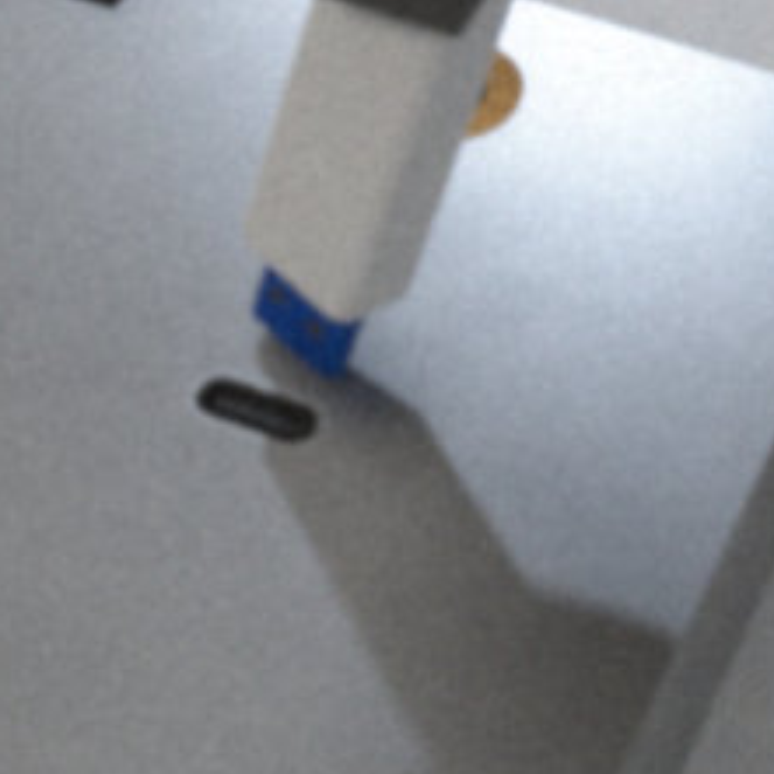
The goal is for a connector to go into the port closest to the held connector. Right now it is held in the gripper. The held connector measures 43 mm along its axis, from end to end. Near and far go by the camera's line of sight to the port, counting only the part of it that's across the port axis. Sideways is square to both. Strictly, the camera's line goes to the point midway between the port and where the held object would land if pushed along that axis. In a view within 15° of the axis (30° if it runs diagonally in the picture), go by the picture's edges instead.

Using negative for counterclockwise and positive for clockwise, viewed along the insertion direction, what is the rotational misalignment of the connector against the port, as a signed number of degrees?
+18.3°

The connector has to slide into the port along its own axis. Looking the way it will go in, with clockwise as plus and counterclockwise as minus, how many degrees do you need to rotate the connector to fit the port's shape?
-18.3°

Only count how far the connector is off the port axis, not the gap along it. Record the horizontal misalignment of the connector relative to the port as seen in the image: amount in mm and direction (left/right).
4.0 mm right

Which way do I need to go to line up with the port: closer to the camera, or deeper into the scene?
Closer to the camera.

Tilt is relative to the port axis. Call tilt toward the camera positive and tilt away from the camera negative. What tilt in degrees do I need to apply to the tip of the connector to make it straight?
-5.8°

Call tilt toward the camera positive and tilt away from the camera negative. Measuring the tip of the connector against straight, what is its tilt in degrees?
+5.8°

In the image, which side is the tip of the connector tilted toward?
Left

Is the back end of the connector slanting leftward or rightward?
It slants rightward.

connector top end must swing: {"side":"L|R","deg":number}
{"side":"L","deg":26.9}
